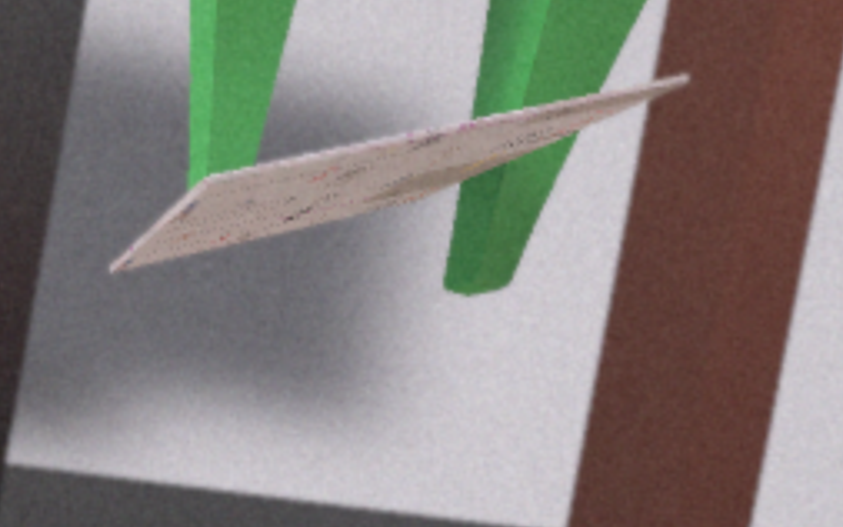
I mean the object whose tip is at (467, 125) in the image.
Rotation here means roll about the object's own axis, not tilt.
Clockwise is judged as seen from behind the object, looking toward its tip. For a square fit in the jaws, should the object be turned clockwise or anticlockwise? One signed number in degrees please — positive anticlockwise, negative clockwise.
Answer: 28
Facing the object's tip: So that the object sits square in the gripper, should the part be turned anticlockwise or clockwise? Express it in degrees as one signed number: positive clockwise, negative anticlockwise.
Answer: 28
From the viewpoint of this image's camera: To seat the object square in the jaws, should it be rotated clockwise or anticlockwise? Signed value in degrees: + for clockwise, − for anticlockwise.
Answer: 28
